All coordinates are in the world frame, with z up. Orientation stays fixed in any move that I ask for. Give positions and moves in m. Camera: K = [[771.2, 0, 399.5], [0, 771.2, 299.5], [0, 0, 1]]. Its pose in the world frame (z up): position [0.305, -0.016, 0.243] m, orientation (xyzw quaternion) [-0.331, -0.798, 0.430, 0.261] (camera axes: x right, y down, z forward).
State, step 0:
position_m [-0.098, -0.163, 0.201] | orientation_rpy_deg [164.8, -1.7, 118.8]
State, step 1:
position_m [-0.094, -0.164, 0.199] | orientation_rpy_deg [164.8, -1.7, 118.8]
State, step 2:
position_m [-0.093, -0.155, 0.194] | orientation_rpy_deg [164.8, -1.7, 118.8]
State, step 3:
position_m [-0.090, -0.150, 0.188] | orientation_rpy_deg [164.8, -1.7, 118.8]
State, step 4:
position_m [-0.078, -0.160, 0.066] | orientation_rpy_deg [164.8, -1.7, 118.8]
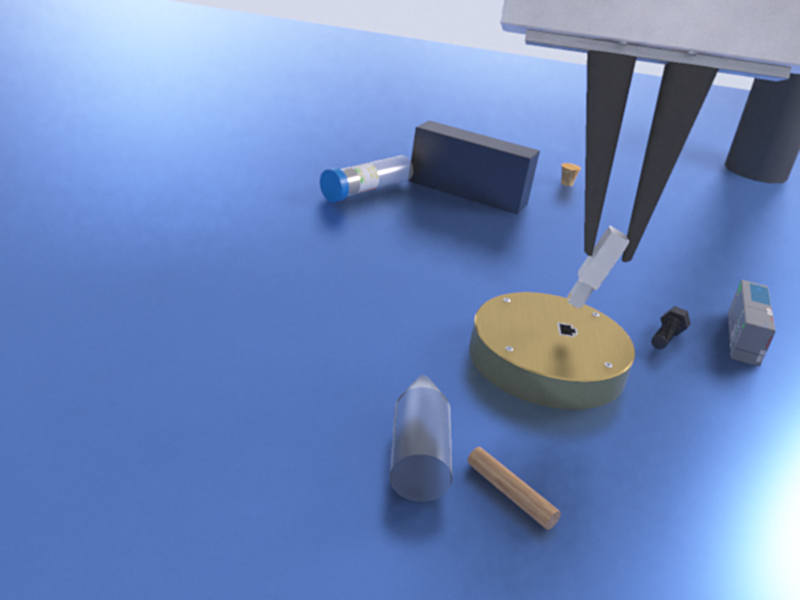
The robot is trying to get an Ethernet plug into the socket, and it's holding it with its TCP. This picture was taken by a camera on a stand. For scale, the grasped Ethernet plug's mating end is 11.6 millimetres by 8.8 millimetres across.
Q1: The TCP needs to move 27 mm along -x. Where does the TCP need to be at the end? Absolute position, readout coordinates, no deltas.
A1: [-0.105, -0.160, 0.066]
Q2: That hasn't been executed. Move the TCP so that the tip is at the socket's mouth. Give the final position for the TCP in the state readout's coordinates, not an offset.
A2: [-0.076, -0.158, 0.049]
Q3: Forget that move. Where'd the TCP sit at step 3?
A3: [-0.090, -0.150, 0.188]
